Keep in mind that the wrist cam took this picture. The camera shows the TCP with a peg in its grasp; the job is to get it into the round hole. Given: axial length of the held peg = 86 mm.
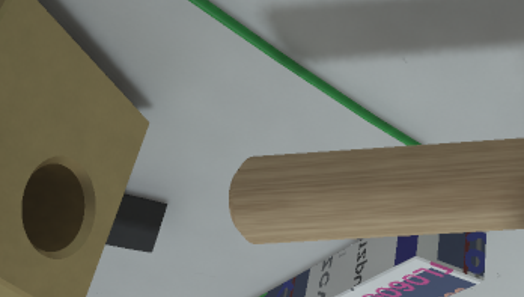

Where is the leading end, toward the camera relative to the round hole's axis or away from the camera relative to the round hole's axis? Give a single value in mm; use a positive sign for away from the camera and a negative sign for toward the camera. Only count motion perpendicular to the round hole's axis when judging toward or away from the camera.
0.1

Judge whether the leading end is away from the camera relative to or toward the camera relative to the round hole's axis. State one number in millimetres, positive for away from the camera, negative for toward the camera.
0.1

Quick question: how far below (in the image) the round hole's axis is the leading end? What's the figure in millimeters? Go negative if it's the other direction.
0.1

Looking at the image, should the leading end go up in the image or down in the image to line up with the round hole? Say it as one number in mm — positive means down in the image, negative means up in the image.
-0.1

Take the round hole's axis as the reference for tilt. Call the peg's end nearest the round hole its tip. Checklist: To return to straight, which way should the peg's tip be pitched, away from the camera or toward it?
The tip should be pitched 2° toward the camera.

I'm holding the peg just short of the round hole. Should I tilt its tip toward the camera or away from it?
Toward the camera.

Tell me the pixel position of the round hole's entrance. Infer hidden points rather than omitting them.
(61, 207)

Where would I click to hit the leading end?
(246, 200)

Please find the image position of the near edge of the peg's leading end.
(228, 201)

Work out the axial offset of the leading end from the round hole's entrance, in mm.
37.0

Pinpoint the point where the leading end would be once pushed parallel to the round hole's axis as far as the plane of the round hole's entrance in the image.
(61, 207)
